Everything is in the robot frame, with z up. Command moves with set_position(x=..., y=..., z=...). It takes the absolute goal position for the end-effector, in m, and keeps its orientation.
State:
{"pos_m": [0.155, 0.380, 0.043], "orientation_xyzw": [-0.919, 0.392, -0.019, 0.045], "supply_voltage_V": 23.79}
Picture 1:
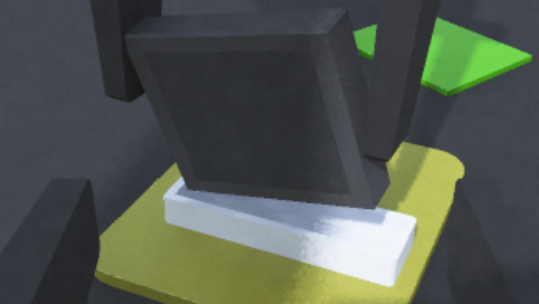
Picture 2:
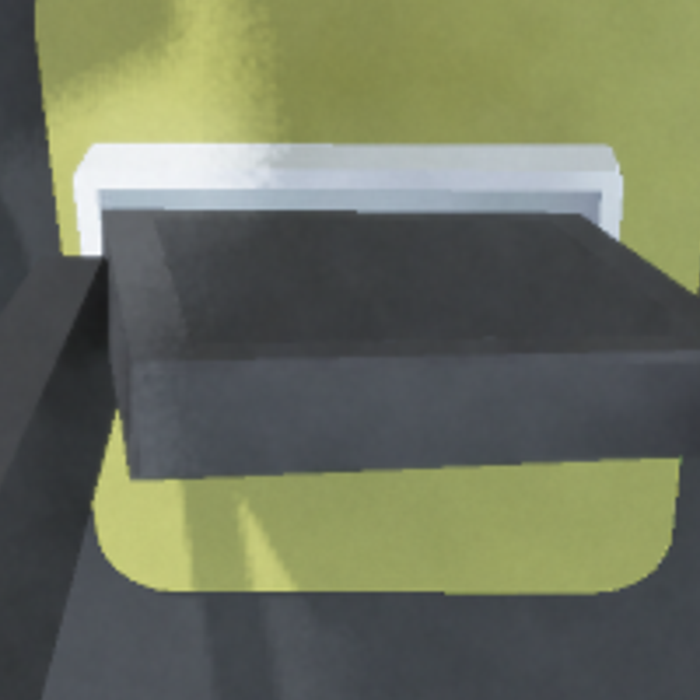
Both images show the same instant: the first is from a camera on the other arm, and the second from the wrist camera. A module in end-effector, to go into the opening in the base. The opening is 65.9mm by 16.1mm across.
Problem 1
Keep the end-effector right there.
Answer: set_position(x=0.155, y=0.380, z=0.043)
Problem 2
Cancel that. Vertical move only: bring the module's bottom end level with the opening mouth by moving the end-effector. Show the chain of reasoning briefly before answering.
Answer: Now at [0.155, 0.380, 0.043]
Move by [0.000, 0.000, -0.008]
x: 0.155 + 0.000 = 0.155
y: 0.380 + 0.000 = 0.380
z: 0.043 - 0.008 = 0.035
Answer: set_position(x=0.155, y=0.380, z=0.035)
